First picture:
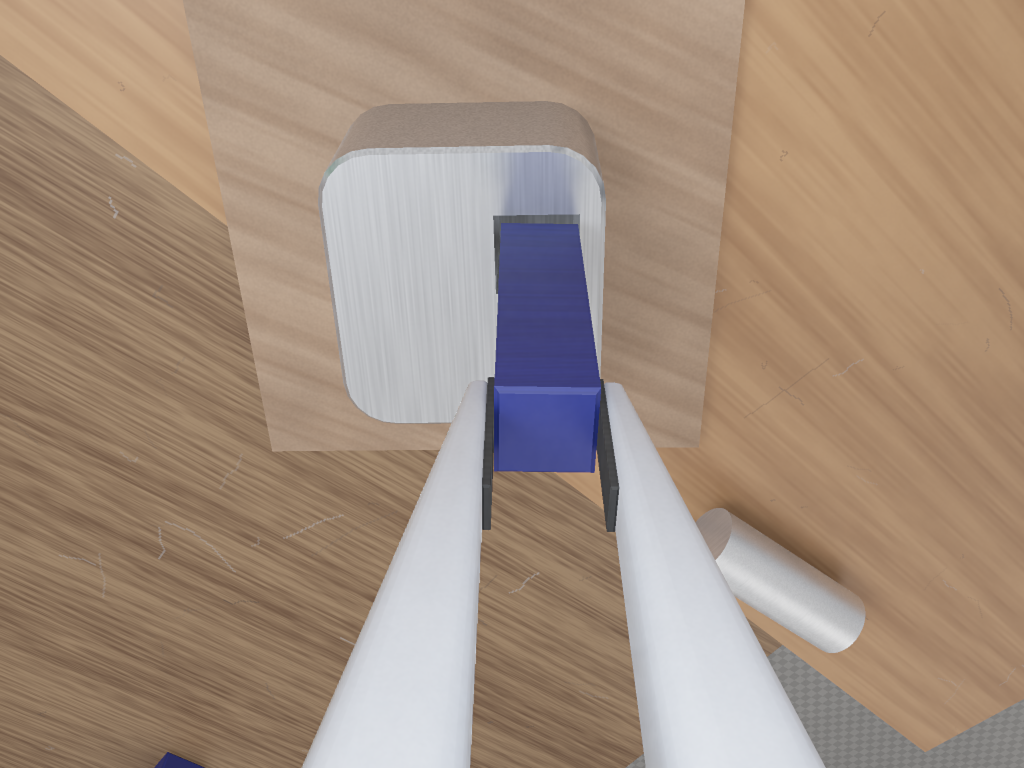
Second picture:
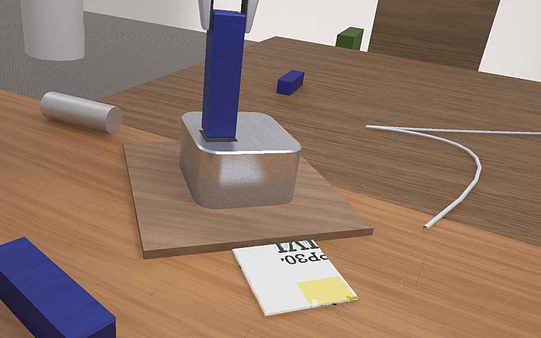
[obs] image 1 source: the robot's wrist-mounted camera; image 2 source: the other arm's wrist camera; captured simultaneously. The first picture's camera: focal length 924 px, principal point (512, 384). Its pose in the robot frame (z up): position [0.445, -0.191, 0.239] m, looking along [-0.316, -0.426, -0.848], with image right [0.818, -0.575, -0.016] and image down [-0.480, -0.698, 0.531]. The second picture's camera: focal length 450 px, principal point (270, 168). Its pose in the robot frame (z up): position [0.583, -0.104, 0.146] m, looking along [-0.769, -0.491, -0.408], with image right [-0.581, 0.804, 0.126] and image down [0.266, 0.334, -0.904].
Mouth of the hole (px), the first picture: (536, 255)
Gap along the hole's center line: 1.8 mm
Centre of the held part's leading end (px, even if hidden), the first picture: (538, 257)
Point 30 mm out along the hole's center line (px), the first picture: (538, 320)
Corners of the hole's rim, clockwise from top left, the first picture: (493, 215), (580, 214), (578, 292), (495, 293)
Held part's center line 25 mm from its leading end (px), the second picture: (221, 89)
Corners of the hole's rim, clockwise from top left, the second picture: (198, 130), (229, 130), (238, 141), (205, 142)
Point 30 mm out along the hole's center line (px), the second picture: (222, 83)
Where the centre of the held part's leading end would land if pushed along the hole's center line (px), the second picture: (217, 136)
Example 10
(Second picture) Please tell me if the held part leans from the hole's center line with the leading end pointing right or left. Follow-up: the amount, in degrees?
1° right
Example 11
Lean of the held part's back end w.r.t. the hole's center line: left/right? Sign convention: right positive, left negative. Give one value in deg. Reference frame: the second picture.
-1
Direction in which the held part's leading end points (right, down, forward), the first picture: [0.01, -0.53, 0.85]
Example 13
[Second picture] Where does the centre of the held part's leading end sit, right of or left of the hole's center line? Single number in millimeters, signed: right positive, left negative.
-0.2
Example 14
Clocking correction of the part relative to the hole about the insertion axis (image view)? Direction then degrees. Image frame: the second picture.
CCW 2 deg
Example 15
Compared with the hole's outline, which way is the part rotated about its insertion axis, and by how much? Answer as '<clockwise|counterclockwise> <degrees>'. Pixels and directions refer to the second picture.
clockwise 2
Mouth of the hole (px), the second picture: (218, 135)
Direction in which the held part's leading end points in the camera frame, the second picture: [-0.12, 0.90, 0.41]
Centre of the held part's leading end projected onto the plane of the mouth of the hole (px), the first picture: (538, 253)
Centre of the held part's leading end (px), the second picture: (218, 133)
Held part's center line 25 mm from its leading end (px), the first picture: (540, 311)
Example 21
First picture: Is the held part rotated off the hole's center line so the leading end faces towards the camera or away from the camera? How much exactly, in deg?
0°
